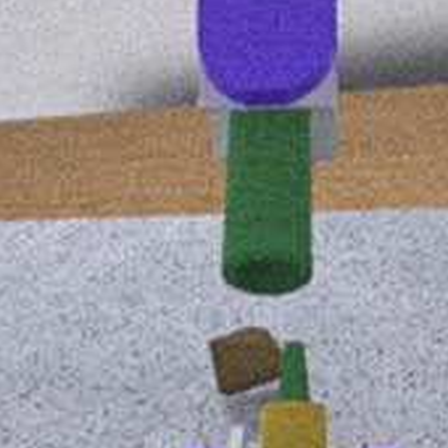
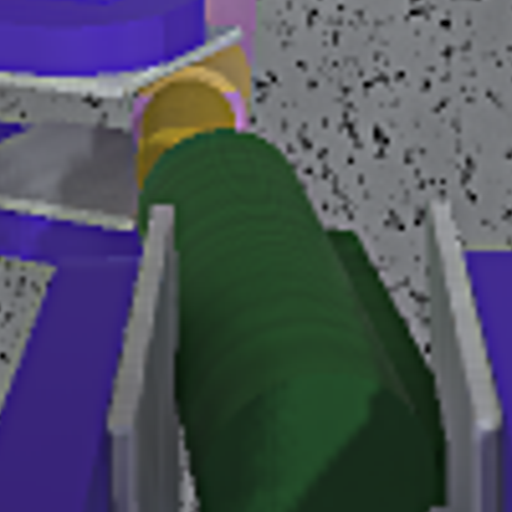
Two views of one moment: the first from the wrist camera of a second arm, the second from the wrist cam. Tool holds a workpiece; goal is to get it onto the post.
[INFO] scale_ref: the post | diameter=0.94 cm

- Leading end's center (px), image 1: (266, 275)
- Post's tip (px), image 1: (294, 343)
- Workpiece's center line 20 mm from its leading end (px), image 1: (269, 164)
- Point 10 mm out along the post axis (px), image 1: (294, 273)
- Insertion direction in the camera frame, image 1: [-0.01, 0.92, -0.39]
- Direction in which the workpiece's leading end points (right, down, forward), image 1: [0.00, 0.84, -0.54]
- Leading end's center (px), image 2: (220, 208)
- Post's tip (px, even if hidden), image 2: (174, 206)
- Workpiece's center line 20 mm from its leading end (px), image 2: (256, 312)
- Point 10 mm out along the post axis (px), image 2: (165, 252)
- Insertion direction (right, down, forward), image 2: [-0.01, -0.16, 0.99]
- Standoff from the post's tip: 11.3 mm
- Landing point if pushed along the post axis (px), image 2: (225, 158)
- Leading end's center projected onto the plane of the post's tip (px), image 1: (265, 352)
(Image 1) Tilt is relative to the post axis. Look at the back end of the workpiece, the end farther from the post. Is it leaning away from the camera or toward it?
Away
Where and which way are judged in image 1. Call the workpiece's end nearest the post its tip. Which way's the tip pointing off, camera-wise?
Toward the camera.
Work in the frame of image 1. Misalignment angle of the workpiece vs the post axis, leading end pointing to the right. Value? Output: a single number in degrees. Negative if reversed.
0
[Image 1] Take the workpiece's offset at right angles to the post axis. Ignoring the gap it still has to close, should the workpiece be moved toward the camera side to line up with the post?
Yes
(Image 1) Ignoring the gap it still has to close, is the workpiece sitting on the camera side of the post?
No
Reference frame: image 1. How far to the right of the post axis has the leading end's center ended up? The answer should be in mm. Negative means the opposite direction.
-4.0
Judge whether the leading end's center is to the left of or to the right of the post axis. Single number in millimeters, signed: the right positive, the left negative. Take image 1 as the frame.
-4.0
